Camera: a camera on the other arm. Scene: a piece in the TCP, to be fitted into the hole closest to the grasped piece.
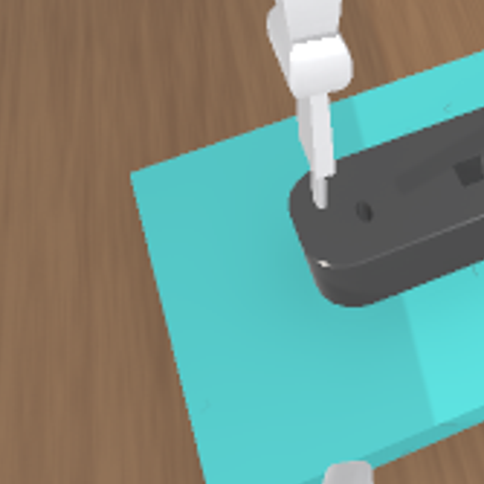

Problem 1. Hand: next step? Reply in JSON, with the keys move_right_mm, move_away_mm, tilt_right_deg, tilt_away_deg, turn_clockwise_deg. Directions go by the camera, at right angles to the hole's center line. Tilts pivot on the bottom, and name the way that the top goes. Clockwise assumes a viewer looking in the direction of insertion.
{"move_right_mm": 6.4, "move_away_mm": 1.5, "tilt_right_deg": -9, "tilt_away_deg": 0, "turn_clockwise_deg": 0}
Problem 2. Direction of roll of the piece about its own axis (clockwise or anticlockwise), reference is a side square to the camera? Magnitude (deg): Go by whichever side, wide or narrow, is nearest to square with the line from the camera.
Unclear from this view: somewhere between 15° clockwise and 18° anticlockwise. I'd look again from closer, or from another side.
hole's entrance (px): (364, 211)
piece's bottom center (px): (319, 199)
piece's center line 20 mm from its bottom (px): (313, 111)
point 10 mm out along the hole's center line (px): (353, 173)
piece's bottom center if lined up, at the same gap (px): (355, 181)
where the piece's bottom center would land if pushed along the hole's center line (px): (329, 229)
